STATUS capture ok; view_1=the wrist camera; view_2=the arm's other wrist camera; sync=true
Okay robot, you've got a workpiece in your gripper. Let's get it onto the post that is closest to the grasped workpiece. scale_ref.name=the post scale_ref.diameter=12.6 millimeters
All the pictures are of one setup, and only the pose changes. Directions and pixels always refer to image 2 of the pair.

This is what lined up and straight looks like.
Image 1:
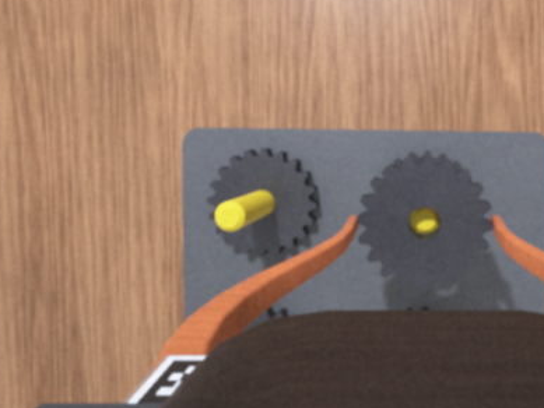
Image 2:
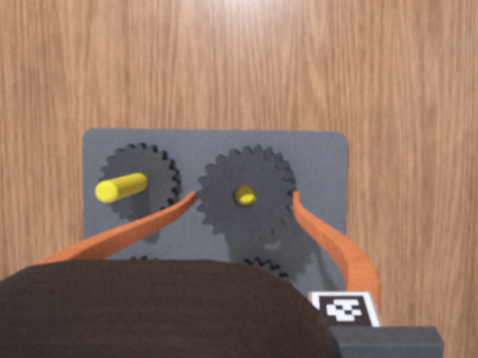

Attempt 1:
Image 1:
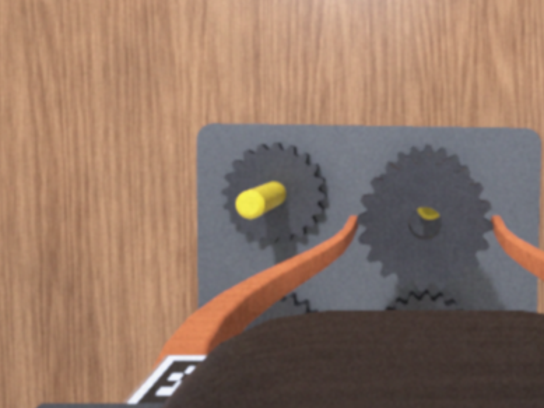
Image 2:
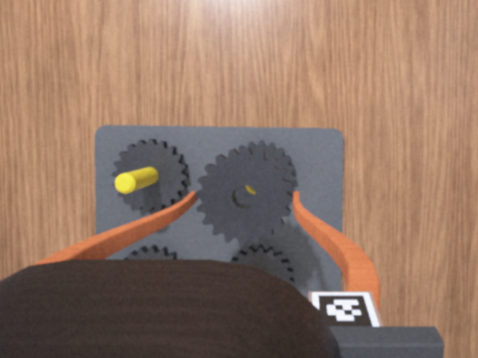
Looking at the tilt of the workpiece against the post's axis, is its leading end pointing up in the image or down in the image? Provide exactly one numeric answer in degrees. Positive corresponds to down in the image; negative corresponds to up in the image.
0
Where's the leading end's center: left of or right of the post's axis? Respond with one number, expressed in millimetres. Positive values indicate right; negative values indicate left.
-3.5
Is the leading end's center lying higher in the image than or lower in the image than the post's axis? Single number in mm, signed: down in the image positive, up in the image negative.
2.5
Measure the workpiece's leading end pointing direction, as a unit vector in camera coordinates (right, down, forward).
[0.00, -0.05, 1.00]
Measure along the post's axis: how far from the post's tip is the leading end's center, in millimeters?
Unclear at this size: probably 3 to 26 mm. A closer look would help.

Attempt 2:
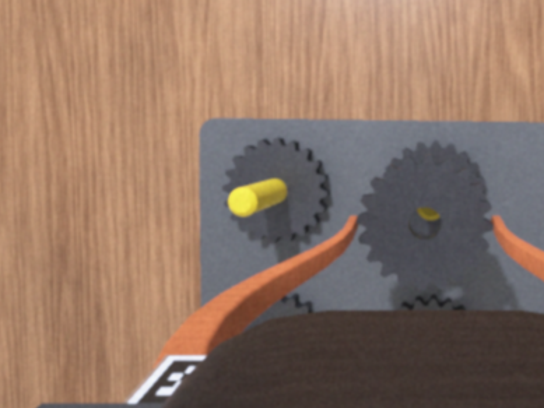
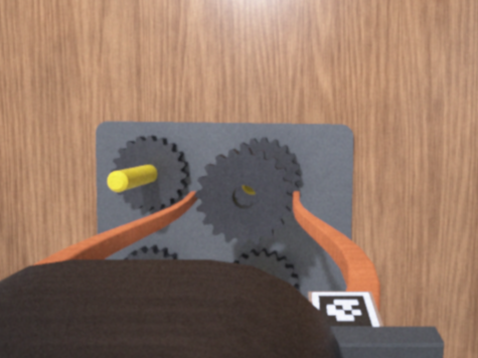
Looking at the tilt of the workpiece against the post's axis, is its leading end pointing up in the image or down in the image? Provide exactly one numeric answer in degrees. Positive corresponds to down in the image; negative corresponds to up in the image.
0
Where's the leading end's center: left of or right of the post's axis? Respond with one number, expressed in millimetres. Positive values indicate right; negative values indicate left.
-2.3
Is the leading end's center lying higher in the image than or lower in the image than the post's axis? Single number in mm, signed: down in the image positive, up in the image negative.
5.0
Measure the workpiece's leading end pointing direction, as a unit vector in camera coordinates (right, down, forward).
[0.00, -0.05, 1.00]
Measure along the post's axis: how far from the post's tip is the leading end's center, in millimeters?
Unclear at this size: probably 0 to 10 mm. A closer look would help.

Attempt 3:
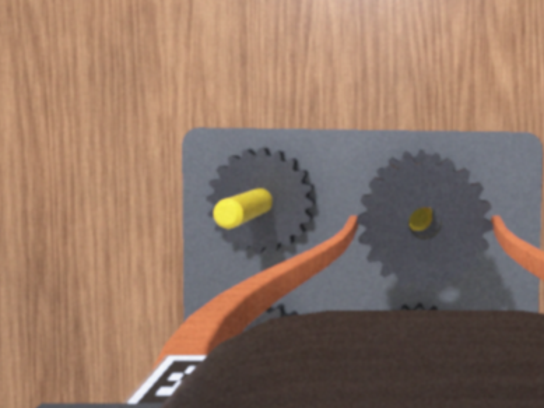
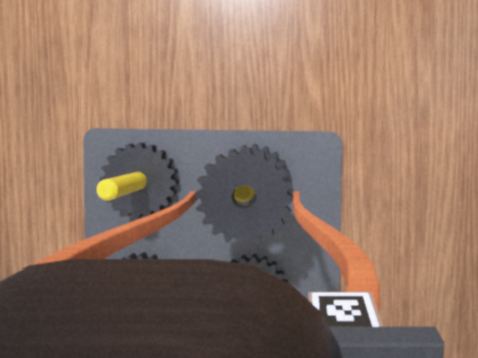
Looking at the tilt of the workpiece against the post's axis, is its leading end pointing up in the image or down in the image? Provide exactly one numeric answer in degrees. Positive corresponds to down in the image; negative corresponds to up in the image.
0
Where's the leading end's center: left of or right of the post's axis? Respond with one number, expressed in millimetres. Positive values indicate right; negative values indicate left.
3.1
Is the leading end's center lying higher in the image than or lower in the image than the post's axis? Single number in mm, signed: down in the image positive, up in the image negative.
0.1
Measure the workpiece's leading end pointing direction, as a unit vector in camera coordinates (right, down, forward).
[0.00, -0.05, 1.00]
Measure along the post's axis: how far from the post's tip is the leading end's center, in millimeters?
Unclear at this size: probably 0 to 11 mm. A closer look would help.

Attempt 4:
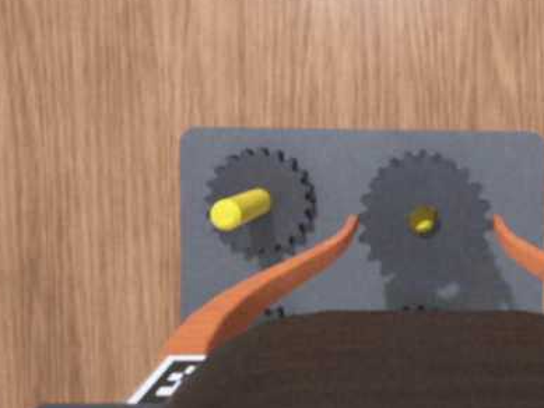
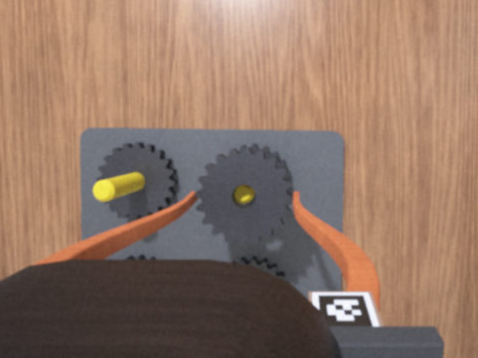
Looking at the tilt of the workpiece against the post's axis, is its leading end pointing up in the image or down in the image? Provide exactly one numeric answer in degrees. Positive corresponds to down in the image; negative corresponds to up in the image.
3
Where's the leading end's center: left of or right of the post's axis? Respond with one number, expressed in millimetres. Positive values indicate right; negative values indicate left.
2.4
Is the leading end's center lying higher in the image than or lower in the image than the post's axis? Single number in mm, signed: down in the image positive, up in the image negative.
0.4
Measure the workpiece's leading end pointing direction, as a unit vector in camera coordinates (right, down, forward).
[0.02, 0.00, 1.00]
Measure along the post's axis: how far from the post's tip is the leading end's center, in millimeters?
1.6 mm
